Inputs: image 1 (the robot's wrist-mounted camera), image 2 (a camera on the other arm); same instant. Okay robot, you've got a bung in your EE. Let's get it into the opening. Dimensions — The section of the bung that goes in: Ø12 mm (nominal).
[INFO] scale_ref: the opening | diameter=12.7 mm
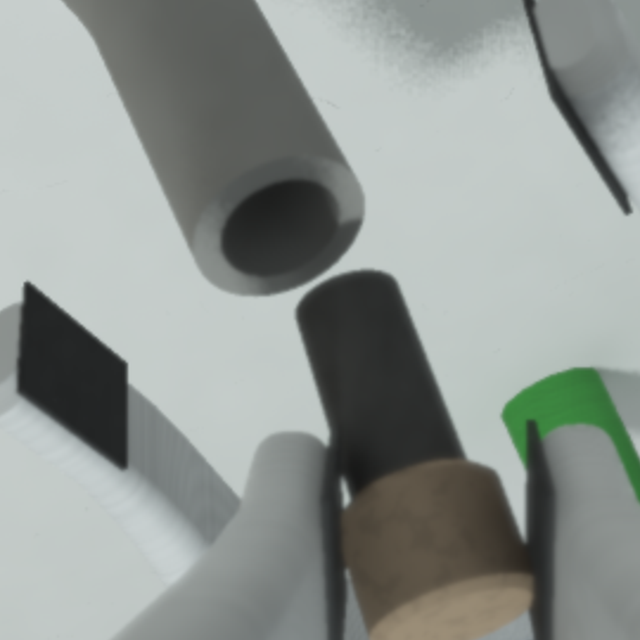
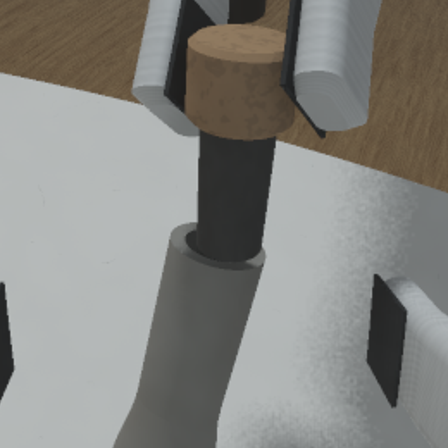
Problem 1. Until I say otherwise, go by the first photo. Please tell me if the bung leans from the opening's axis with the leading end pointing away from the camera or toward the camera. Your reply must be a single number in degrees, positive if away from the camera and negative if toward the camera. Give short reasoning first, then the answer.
Leading end at (347, 302)
30 mm back along its center line: (437, 561)
If it were straight, that would be at (466, 528)
The difference has a component of 21.3 px away from the camera
At about 5.04 px/mm, that's 21.3 / 5.04 = 4.2 mm
Its tail end leans asin(4.2 / 30) = 8° that way, so its leading end points toward the camera
Answer: -8
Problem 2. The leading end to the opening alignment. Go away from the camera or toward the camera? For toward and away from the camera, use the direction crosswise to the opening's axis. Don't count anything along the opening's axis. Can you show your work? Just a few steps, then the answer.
The first photo: leading end at (347, 302), opening at (280, 229)
The second photo: leading end at (229, 243), opening at (218, 244)
Let g be the gap along the axis, d the offset away from the first photo's camera, and s the offset to the right in the first photo
s ≈ 2.6 mm
In the first photo it looks 9.6 mm out along the axis: 0.73 g + 0.68 d - 0.01 s = 9.6
In the second photo it looks 0.6 mm out along the axis: 0.9 g - 0.44 d - 0.04 s = 0.6
Solving: g = 5.1 mm, d = 8.7 mm
Answer: toward
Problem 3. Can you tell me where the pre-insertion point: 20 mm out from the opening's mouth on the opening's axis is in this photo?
(354, 374)
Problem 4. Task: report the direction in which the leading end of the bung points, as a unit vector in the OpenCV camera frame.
[-0.30, -0.88, 0.37]
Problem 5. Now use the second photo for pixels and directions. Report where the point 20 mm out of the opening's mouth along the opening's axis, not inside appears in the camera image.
(243, 145)
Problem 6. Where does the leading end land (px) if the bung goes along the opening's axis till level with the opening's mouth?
(222, 268)
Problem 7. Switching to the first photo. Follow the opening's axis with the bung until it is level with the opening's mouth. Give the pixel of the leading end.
(329, 268)
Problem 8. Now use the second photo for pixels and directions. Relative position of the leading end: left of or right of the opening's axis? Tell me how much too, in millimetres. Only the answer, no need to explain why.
1.8 mm right
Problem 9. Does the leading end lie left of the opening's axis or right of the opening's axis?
right
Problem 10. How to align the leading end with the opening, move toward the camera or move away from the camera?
away
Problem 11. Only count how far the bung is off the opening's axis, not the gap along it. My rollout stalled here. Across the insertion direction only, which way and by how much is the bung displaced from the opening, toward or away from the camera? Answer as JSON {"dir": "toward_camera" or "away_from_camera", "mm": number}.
{"dir": "toward_camera", "mm": 8.9}
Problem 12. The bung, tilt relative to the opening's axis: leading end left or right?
right
